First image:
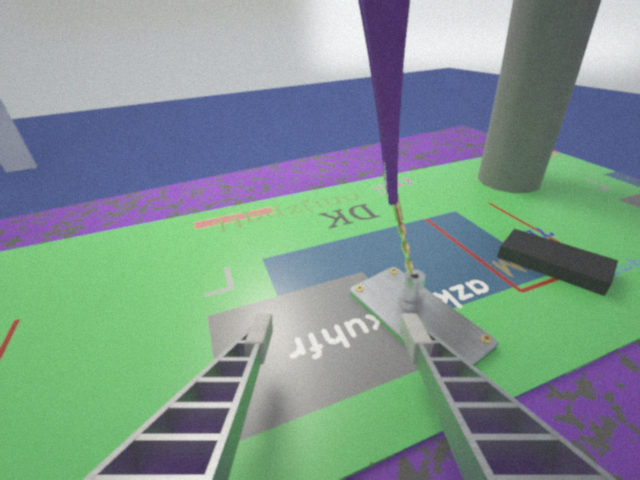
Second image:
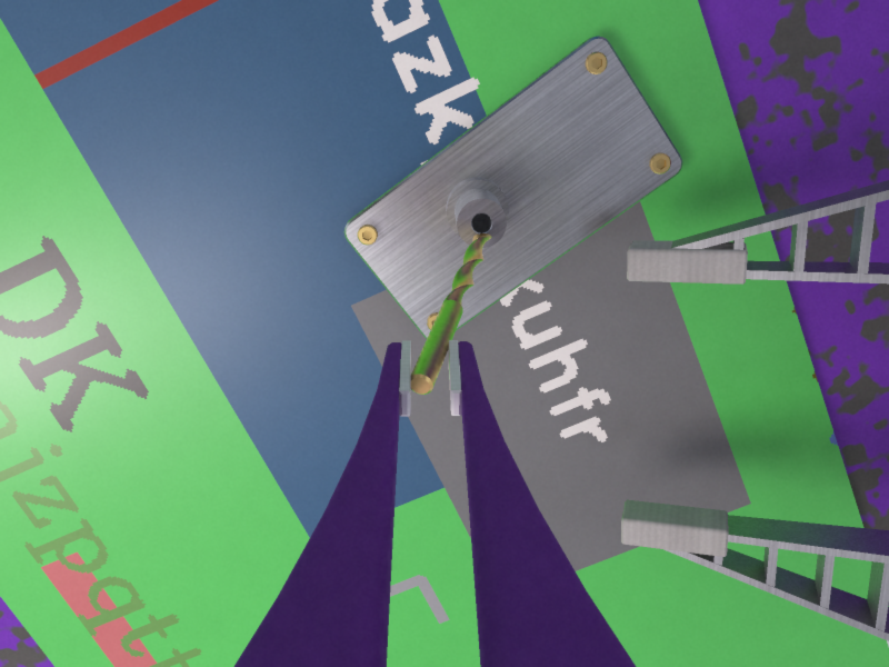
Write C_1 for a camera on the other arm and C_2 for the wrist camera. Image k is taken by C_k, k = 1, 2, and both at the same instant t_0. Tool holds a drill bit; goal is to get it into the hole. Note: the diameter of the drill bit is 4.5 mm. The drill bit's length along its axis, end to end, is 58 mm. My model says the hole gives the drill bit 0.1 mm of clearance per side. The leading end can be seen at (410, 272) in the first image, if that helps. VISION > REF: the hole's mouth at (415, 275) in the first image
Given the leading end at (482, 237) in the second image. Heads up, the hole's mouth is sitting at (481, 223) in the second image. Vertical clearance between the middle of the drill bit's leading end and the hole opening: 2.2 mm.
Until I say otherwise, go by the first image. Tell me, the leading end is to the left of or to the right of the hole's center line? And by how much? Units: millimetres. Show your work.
Leading end at (410, 272), hole at (415, 275)
Gap along the axis ≈ 2.2 mm
Pushed straight in, it lands at (410, 275)
Its miss has a component of 4.8 px left
Scale that way ≈ 1.77 px/mm
Offset = 4.8 / 1.77 = 2.7 mm
Final answer: left, 2.7 mm

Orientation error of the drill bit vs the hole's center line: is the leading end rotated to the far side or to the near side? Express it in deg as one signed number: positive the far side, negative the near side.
-11

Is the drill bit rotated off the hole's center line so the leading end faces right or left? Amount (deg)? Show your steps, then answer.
Leading end at (410, 272)
30 mm back along its center line: (400, 224)
If it were straight, that would be at (417, 228)
The difference has a component of 17.3 px left
At about 1.89 px/mm, that's 17.3 / 1.89 = 9.2 mm
Its tail end leans asin(9.2 / 30) = 18° that way, so its leading end points right
Final answer: right, 18 deg
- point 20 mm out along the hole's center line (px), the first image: (419, 247)
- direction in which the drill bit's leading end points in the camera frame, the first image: [0.27, 0.91, 0.31]
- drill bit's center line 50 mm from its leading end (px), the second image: (431, 359)
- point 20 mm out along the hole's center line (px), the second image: (487, 242)
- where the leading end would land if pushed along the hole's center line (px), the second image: (481, 235)

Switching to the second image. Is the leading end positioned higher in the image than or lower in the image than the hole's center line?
lower

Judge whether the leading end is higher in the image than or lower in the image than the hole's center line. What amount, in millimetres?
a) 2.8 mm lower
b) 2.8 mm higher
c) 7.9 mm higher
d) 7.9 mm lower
a

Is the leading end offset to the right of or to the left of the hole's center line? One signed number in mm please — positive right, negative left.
0.0
